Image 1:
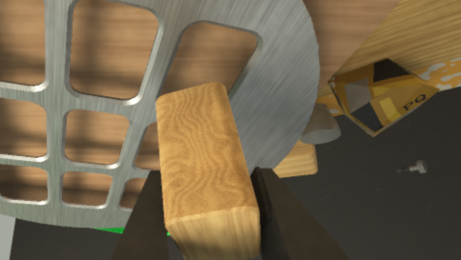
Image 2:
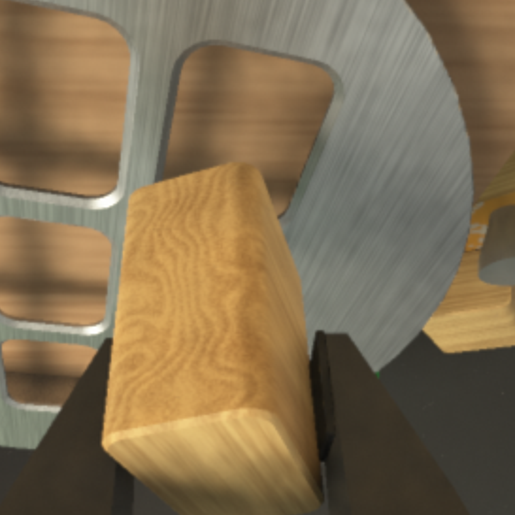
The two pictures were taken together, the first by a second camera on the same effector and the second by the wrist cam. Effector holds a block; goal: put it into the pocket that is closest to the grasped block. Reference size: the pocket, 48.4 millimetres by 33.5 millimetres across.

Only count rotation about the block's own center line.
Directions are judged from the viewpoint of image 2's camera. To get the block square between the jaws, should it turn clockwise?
Yes
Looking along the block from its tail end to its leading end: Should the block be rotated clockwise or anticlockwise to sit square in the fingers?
Clockwise
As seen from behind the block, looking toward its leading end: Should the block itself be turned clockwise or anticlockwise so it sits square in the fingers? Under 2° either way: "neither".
Clockwise
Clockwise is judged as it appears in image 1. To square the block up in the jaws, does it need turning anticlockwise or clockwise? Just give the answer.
Clockwise
